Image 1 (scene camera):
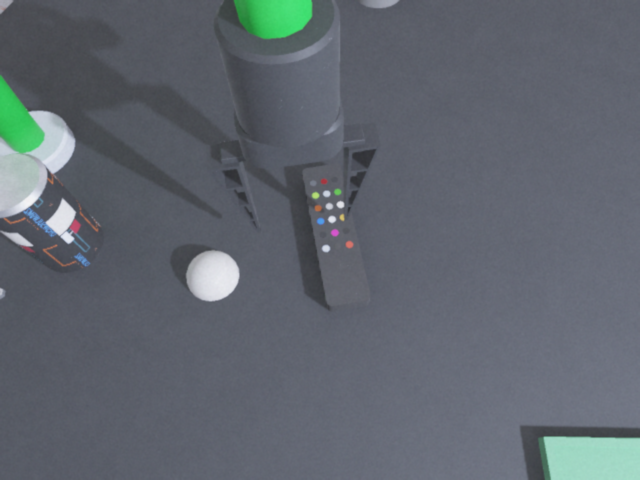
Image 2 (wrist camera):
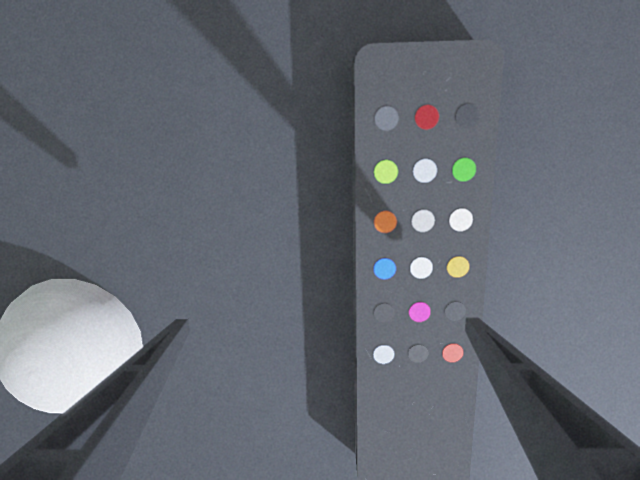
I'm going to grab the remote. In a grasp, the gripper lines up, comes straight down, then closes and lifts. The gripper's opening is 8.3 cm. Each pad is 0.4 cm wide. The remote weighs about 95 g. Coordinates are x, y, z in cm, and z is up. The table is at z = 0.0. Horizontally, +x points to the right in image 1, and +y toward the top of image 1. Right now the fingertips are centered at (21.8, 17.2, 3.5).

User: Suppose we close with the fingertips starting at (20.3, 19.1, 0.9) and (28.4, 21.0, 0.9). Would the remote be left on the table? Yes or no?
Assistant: No
